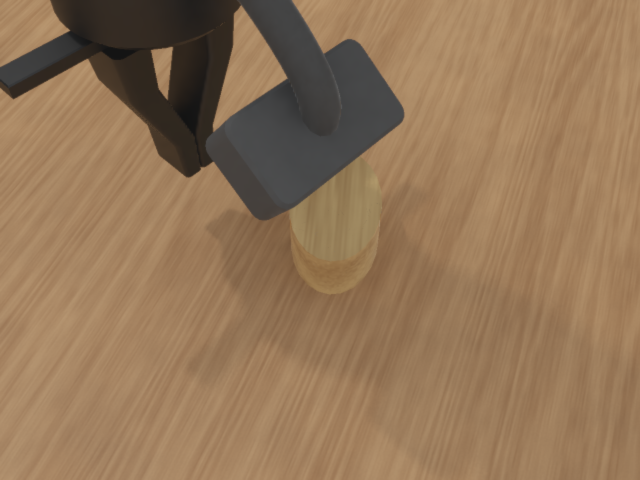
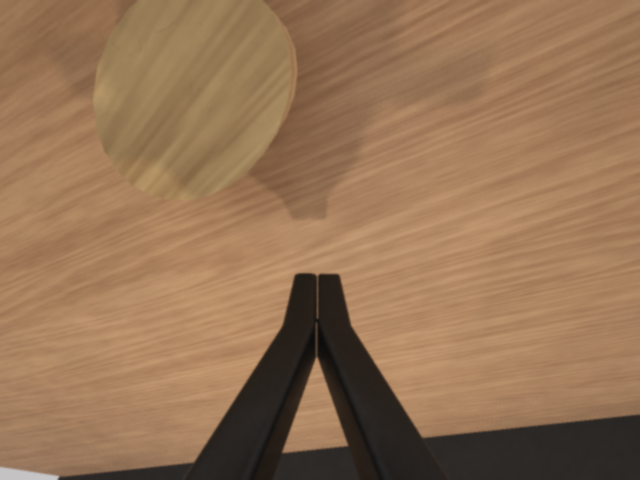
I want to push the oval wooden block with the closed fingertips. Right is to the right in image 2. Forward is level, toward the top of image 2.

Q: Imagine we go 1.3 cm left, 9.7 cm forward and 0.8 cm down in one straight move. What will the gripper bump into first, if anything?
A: Nothing
